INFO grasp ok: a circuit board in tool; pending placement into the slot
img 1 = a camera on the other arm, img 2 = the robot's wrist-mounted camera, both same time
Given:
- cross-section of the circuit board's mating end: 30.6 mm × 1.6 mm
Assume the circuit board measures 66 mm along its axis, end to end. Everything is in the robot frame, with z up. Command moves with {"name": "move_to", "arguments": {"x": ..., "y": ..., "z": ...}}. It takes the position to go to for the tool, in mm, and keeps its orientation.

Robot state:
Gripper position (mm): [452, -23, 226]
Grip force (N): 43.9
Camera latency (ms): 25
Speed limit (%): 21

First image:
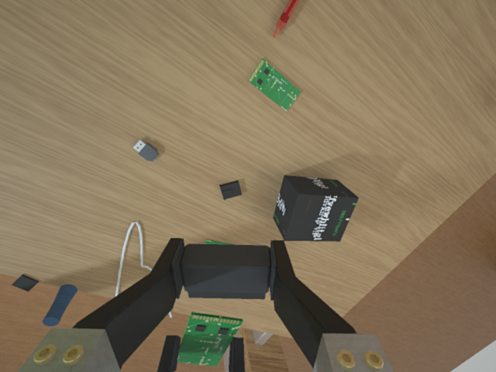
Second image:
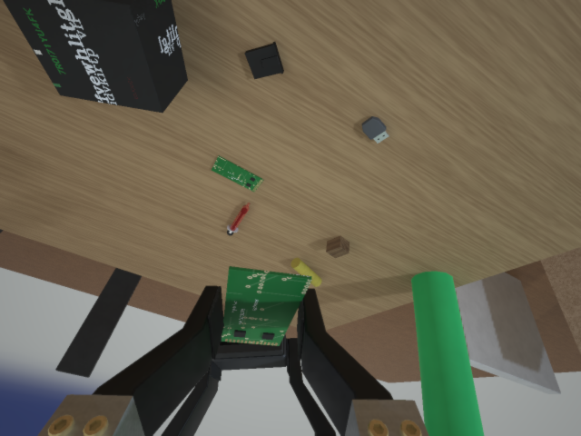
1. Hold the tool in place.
{"name": "move_to", "arguments": {"x": 452, "y": -23, "z": 226}}
